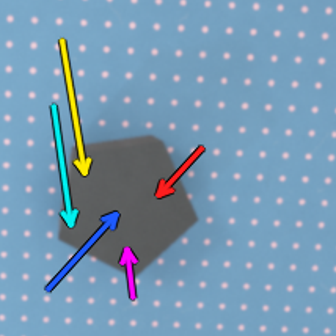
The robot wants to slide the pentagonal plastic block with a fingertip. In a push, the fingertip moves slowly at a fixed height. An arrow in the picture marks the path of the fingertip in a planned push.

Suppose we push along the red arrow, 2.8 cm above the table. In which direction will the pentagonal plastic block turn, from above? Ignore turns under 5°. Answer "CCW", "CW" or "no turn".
CW
